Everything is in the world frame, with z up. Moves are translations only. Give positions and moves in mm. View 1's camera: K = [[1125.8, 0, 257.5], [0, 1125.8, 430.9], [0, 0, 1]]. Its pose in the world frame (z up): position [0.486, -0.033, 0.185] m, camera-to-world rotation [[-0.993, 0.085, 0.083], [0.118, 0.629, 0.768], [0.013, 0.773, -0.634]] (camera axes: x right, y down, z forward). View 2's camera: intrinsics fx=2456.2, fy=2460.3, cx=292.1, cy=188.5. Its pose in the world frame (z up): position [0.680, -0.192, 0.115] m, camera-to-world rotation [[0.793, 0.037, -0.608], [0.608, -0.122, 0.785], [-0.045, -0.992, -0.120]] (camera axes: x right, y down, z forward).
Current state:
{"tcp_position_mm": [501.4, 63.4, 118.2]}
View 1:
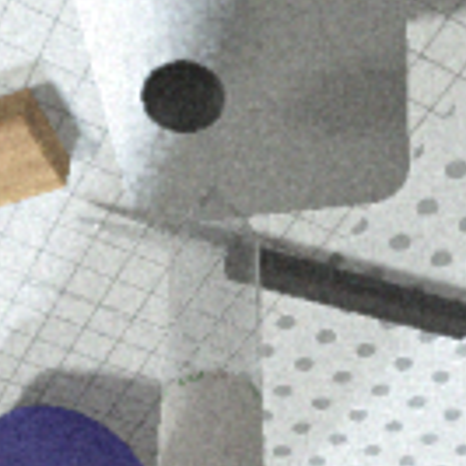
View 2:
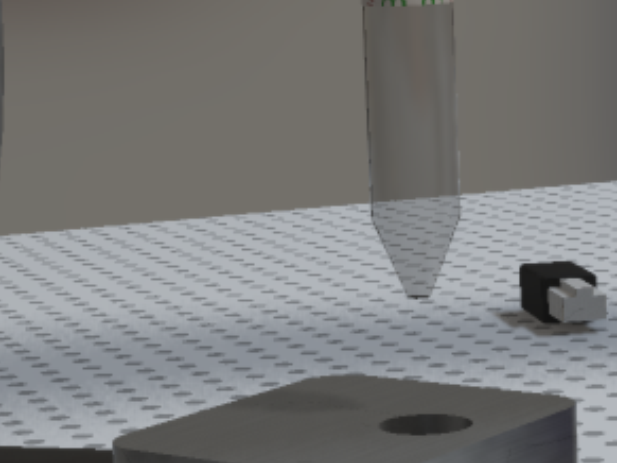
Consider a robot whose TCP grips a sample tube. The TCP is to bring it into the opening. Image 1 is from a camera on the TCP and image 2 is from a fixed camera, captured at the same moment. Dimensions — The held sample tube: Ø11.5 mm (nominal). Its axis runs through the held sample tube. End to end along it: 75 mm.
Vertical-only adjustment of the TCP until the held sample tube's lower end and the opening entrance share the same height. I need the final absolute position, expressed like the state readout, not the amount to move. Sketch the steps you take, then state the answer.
Now at [501.4, 63.4, 118.2]
Move by [0.0, 0.0, -15.1]
x: 501.4 + 0.0 = 501.4
y: 63.4 + 0.0 = 63.4
z: 118.2 - 15.1 = 103.1
Answer: [501.4, 63.4, 103.1]

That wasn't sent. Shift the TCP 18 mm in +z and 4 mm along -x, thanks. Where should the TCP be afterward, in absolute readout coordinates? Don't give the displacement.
[497.4, 63.4, 136.2]
